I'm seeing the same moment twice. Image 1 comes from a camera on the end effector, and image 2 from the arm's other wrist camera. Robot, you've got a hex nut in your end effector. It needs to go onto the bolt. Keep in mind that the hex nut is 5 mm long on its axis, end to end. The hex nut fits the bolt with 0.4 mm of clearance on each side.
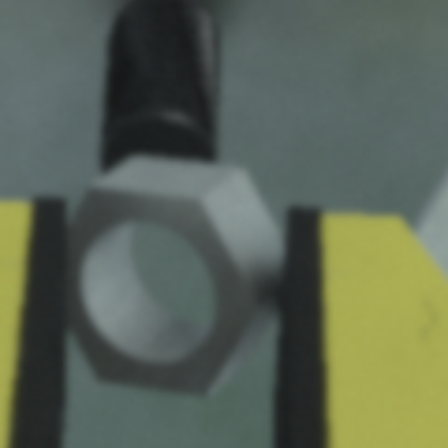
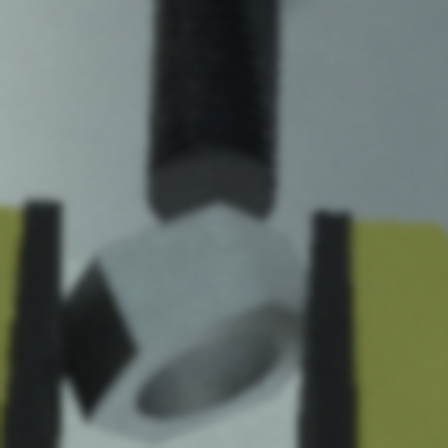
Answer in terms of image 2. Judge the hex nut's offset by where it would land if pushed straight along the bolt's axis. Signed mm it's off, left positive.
1.9 mm
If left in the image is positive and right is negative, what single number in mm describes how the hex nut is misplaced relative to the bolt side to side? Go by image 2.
+1.9 mm
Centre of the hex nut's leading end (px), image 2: [163, 275]
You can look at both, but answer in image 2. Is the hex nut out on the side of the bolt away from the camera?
No
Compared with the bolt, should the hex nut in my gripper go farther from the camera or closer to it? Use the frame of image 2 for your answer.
It should go farther from the camera.
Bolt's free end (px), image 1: [158, 164]
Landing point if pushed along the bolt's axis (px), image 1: [196, 191]
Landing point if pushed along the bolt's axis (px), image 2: [168, 174]
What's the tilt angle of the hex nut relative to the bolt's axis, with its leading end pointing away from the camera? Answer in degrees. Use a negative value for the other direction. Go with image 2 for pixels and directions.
-12.5
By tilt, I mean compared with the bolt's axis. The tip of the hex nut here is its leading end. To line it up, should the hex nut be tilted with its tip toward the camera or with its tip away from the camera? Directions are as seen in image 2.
Tilt it 12.5° with its tip away from the camera.
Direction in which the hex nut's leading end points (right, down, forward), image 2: [-0.39, -0.82, 0.41]
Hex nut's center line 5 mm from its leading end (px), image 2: [209, 374]
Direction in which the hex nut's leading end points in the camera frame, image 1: [0.39, -0.33, 0.86]
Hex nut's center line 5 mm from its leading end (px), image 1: [149, 291]
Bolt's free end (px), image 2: [211, 198]
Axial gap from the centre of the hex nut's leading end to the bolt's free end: 5.8 mm
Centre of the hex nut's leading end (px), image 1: [194, 257]
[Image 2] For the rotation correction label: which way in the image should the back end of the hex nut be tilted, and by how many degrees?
Left, 24.2°
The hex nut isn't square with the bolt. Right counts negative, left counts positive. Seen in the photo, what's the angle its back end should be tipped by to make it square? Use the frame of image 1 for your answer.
-24.2°
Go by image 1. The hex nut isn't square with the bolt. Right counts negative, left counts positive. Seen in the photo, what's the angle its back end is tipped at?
24.2°
